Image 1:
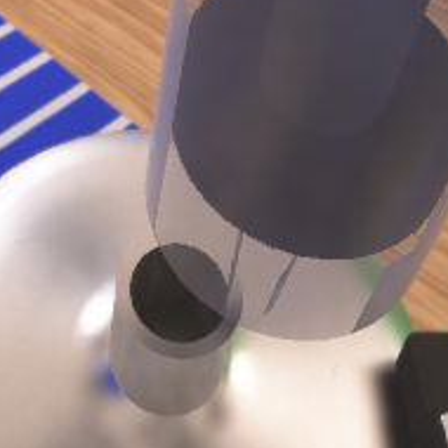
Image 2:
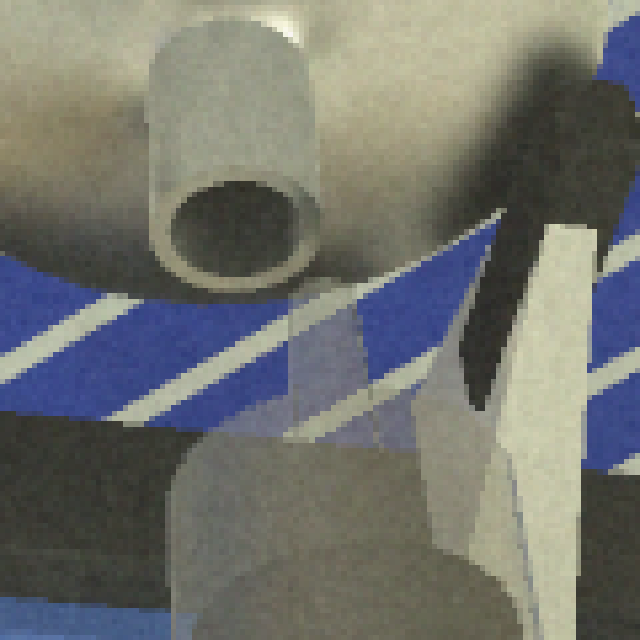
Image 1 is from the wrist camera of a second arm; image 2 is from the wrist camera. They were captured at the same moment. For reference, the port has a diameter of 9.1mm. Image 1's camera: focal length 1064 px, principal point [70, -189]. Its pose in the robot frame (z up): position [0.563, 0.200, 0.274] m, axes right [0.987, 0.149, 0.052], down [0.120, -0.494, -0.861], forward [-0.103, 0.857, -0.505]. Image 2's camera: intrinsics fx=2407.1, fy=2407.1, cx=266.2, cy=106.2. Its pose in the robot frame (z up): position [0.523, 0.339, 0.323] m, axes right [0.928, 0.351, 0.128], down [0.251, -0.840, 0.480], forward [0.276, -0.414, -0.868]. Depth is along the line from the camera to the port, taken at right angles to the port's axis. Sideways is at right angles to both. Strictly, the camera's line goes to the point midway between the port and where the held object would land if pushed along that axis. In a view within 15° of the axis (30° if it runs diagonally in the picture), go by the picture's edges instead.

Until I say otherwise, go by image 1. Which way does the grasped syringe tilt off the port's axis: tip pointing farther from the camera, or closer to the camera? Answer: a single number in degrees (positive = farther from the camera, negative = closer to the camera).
-0.6
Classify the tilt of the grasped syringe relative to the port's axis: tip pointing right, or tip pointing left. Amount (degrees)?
left, 0.3 degrees
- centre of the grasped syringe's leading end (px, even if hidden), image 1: [252, 290]
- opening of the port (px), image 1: [178, 291]
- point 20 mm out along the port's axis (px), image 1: [200, 187]
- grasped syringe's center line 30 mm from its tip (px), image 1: [313, 108]
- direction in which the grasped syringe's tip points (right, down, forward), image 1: [-0.02, 0.73, 0.68]
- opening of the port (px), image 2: [236, 230]
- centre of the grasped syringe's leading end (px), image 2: [322, 301]
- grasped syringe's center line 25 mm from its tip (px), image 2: [352, 605]
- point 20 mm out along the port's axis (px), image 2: [247, 459]
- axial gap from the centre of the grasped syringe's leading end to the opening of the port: 4 mm
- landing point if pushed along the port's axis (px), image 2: [318, 257]
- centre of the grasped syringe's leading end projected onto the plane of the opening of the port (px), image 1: [246, 308]
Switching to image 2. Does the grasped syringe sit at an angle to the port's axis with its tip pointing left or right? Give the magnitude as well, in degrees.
left, 0.6 degrees
